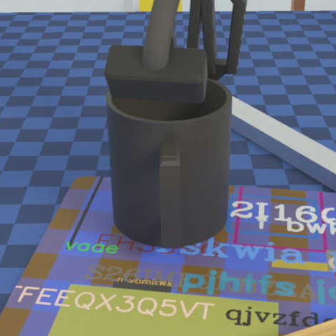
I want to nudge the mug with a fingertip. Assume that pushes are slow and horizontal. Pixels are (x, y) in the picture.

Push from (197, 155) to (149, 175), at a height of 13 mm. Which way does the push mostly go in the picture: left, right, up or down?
left

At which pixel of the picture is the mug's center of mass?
(169, 170)

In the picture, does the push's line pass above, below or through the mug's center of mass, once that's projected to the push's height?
Above it

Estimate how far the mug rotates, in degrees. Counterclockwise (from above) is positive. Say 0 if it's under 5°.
18
